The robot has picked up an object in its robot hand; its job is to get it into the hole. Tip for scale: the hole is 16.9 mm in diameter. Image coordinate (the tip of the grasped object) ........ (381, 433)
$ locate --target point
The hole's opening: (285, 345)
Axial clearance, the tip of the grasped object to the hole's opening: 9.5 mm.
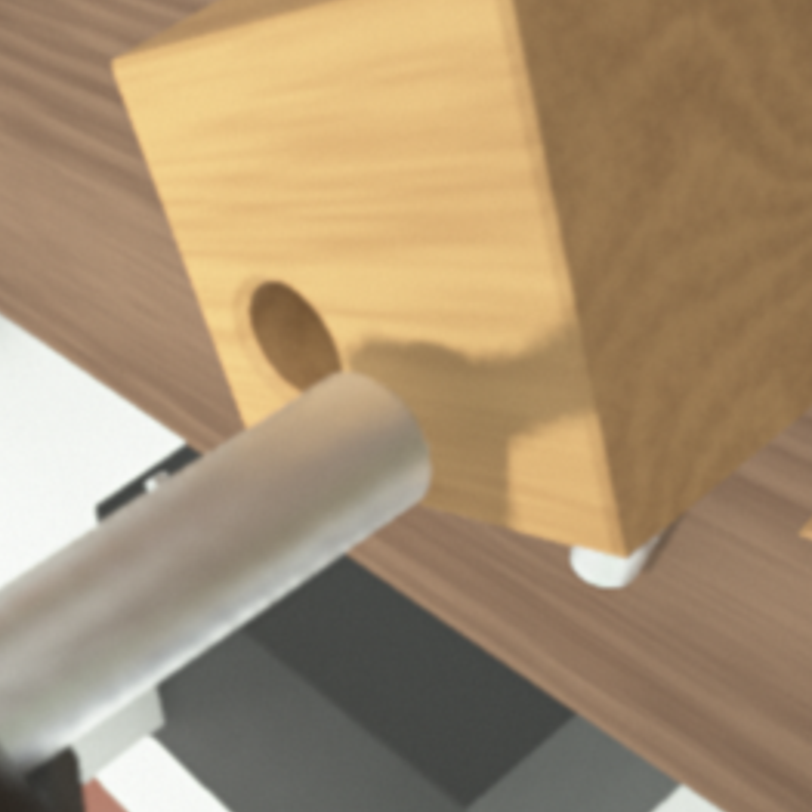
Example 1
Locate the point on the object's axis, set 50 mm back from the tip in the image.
(7, 682)
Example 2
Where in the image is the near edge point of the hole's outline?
(314, 321)
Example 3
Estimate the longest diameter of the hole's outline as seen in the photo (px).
130 px
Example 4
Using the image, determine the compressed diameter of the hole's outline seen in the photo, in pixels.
72 px
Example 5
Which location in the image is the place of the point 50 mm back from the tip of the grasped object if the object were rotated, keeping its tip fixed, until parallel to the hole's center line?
(16, 698)
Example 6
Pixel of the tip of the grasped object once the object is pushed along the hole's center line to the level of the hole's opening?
(443, 388)
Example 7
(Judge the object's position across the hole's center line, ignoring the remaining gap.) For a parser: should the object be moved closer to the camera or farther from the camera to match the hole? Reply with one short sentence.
It should be moved farther from the camera.
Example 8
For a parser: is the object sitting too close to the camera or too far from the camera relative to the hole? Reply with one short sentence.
It is too close to the camera.
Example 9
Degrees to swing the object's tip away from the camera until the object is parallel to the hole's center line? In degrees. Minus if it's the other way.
-1
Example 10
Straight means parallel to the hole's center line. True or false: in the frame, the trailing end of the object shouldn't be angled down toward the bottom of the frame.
False
